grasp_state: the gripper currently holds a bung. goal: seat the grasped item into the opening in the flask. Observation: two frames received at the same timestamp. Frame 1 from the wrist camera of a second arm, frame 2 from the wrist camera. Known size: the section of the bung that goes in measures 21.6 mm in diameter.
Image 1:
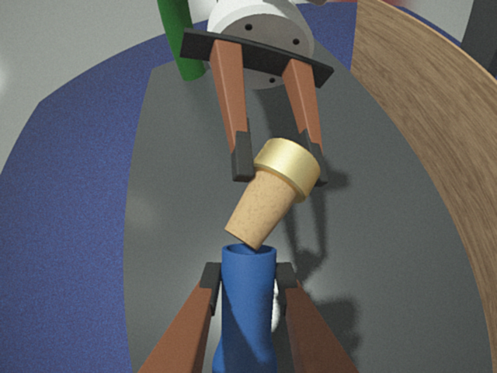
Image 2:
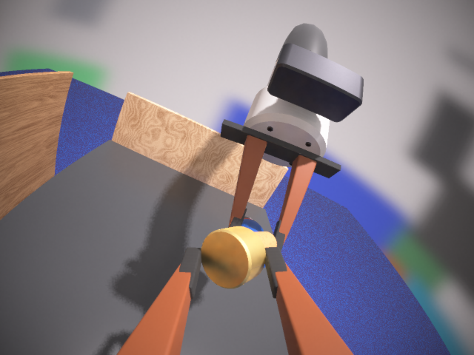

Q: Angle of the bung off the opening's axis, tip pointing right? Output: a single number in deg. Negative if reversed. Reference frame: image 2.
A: 34

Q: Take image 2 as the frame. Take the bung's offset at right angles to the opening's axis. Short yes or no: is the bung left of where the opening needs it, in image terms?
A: No

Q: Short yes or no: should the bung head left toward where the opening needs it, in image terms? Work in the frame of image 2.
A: Yes

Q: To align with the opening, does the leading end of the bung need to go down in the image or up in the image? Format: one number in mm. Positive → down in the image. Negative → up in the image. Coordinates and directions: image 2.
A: 7.6

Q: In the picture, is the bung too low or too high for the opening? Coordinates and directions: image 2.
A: It's too high in the picture.

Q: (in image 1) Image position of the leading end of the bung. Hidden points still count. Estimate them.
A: (240, 240)

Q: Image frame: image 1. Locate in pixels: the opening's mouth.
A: (249, 248)

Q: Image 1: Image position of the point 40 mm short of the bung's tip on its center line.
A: (287, 168)

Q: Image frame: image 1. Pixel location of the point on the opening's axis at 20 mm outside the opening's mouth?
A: (250, 207)

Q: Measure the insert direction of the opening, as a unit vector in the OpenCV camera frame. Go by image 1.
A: [-0.03, 1.00, -0.05]

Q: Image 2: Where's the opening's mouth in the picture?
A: (253, 253)

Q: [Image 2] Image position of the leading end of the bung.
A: (264, 243)

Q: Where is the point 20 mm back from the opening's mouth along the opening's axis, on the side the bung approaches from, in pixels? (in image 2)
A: (256, 260)

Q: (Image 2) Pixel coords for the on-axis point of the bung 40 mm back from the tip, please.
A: (230, 257)

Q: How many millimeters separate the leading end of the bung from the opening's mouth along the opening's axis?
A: 5.8 mm

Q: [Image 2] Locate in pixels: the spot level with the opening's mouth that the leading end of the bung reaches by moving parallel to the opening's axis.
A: (263, 242)

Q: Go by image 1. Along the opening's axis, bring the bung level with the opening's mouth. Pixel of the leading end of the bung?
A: (240, 252)

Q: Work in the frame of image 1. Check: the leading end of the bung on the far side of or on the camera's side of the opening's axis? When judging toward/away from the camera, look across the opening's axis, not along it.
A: camera's side

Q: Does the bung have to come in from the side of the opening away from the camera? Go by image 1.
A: No
